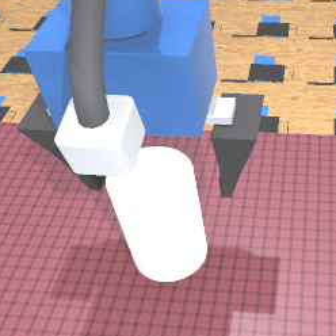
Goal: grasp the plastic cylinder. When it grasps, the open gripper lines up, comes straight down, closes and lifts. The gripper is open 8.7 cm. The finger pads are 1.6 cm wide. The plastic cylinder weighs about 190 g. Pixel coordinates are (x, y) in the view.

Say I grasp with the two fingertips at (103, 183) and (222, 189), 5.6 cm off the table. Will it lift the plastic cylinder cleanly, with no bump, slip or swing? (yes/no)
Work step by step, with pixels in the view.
Way in: clear.
The fingers overlap it by 2.7 cm from their tips.
Width at the pads: 5.3 cm
Once gripped, the pads press on it about 15° from head-on.
Weight: about 190 g
Center of mass: (161, 216), 1.6 cm horizontally from the middle of where it's gripped
The pads can hold that.
Answer: yes
